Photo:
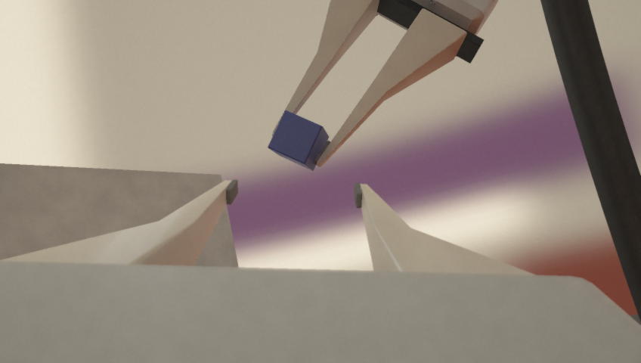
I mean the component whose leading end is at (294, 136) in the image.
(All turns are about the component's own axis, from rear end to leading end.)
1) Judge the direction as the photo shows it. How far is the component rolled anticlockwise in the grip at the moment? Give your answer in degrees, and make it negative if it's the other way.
7.5
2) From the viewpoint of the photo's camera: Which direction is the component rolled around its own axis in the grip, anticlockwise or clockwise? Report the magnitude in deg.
7.5 degrees anticlockwise
